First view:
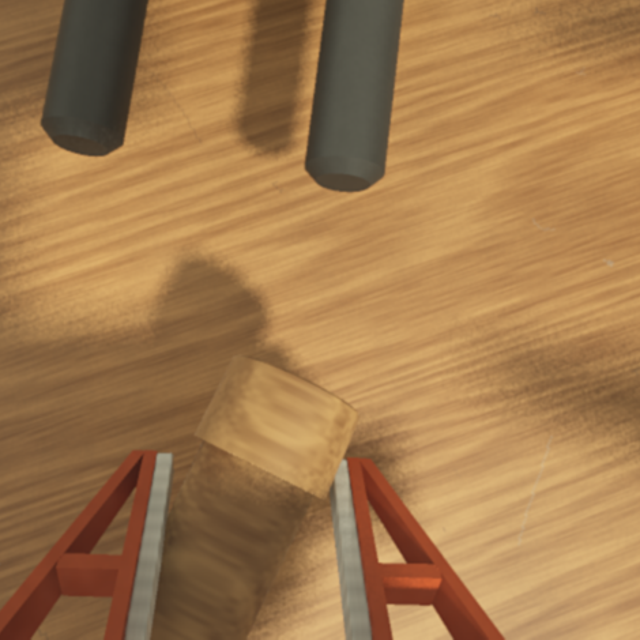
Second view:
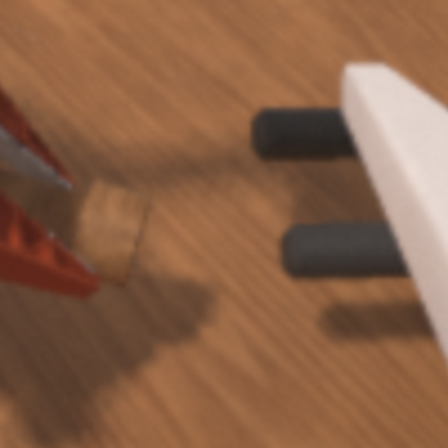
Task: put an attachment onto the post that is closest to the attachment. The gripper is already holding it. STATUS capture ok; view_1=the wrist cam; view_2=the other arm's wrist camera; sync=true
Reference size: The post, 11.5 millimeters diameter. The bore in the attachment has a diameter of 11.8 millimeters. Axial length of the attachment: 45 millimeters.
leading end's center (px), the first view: (296, 386)
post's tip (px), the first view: (342, 183)
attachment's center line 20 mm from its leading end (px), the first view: (230, 528)
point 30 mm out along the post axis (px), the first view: (316, 394)
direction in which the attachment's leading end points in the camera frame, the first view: [0.43, -0.87, 0.25]
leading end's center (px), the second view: (138, 242)
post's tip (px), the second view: (284, 252)
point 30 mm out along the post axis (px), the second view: (135, 254)
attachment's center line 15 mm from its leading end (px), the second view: (66, 220)
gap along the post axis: 29 mm
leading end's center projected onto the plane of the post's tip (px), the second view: (282, 240)
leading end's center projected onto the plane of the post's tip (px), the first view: (322, 179)
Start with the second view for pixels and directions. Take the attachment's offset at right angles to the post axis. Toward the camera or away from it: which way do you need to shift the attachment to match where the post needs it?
Toward
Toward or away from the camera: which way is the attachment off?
Away from the camera
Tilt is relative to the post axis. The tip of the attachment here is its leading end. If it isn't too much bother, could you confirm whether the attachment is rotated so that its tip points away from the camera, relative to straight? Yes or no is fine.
No
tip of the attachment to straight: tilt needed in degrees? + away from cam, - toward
+9°
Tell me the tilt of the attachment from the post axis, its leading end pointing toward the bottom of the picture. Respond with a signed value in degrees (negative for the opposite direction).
+18
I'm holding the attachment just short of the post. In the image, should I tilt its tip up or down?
Up
